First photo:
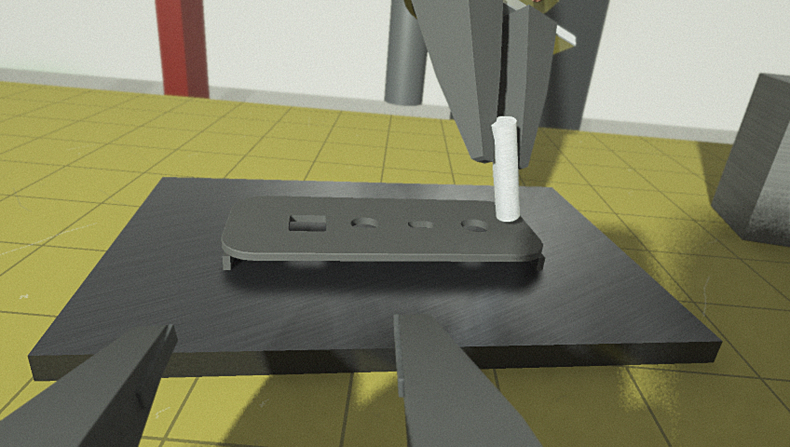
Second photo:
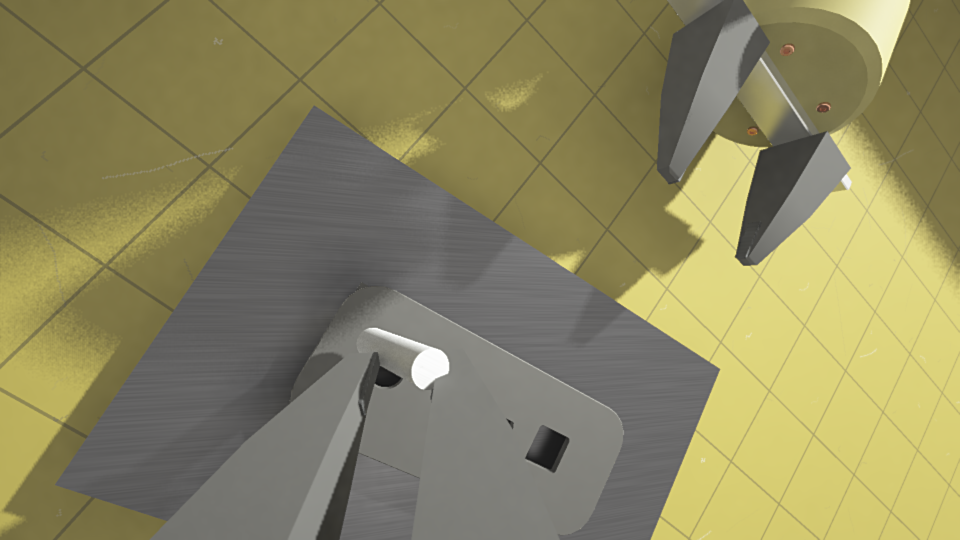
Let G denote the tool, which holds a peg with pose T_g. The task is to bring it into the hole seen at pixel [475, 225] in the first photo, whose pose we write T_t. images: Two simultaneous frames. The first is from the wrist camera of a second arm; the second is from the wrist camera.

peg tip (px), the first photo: [507, 214]
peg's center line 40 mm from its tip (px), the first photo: [503, 136]
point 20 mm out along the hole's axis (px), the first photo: [481, 186]
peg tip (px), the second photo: [371, 342]
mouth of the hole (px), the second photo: [387, 371]
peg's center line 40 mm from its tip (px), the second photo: [419, 364]
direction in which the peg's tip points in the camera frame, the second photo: [-0.57, 0.00, 0.82]
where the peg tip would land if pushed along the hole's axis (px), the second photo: [370, 338]
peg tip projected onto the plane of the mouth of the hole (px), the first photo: [504, 233]
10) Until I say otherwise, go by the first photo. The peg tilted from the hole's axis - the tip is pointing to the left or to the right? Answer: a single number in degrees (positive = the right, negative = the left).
11
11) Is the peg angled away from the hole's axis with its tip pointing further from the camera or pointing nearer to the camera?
further
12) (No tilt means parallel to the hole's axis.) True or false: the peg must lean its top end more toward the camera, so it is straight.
False
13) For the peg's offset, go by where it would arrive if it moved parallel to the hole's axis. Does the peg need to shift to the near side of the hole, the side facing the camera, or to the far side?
far
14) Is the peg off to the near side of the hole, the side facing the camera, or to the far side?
near
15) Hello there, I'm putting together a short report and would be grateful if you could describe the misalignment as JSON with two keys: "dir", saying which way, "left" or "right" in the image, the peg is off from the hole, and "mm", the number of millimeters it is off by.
{"dir": "right", "mm": 14}
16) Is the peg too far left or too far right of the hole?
right
